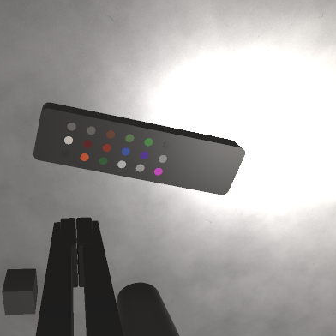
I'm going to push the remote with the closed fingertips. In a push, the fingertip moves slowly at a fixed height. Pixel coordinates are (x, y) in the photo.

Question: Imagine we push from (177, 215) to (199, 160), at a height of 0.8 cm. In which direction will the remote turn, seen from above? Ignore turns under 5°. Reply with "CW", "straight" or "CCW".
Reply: CCW

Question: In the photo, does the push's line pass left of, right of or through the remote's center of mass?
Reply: Right of it

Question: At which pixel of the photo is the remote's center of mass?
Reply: (137, 149)
